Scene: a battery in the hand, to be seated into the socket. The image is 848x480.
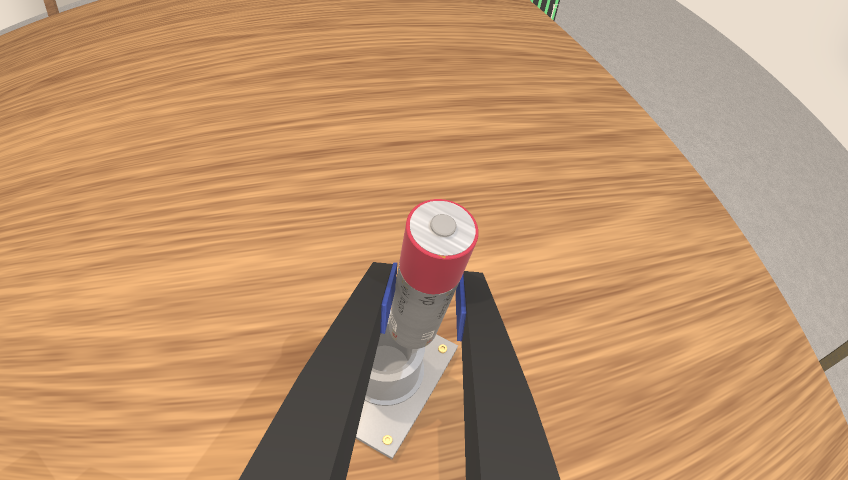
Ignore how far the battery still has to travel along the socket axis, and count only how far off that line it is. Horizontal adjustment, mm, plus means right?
-9.5 mm
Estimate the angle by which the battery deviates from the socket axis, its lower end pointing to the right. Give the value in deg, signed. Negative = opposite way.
-3
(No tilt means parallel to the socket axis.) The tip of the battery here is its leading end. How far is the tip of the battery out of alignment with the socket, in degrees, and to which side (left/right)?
3 degrees, left
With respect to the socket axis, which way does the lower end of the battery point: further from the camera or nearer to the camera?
Further
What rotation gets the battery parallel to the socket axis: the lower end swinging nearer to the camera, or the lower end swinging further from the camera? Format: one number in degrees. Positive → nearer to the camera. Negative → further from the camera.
5
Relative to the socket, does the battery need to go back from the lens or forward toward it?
Forward toward the lens, 4.4 mm.
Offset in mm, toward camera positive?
-4.4 mm
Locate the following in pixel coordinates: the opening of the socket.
(386, 345)
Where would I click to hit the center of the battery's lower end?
(413, 326)
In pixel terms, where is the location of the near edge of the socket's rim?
(383, 369)
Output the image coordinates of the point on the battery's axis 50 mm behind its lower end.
(433, 258)
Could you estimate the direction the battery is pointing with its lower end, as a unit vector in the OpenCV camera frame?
[-0.14, 0.55, 0.82]
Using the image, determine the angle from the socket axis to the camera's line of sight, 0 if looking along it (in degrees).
25 deg
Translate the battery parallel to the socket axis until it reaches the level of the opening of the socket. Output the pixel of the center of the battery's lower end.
(411, 337)
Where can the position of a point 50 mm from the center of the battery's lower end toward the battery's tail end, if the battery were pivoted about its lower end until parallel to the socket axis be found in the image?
(426, 244)
